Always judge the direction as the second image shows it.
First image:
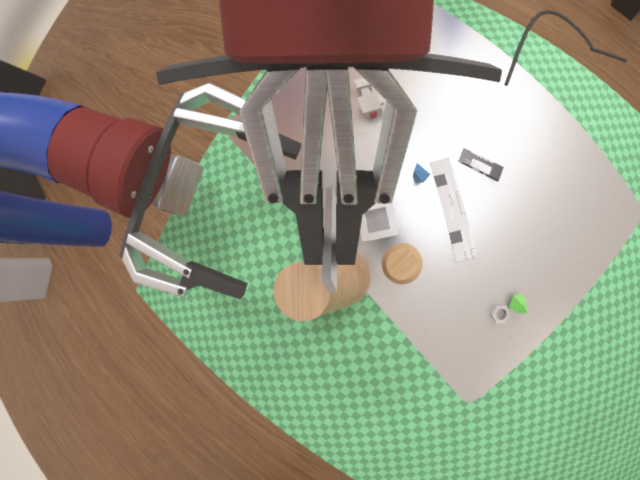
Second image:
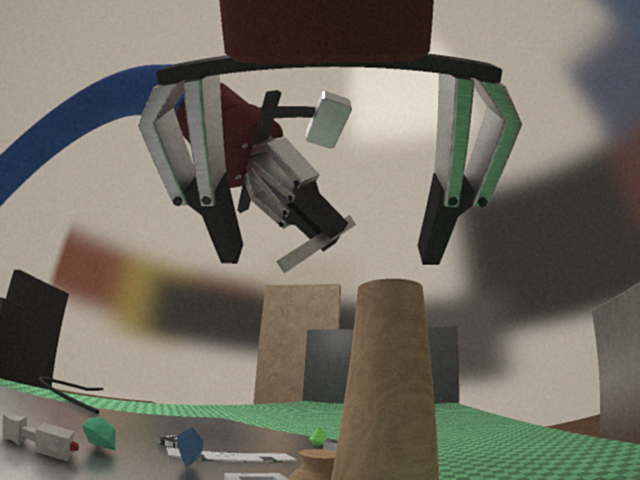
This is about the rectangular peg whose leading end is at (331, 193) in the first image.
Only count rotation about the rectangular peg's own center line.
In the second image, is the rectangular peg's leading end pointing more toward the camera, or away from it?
toward
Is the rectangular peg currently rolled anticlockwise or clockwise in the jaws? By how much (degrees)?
clockwise, 18°
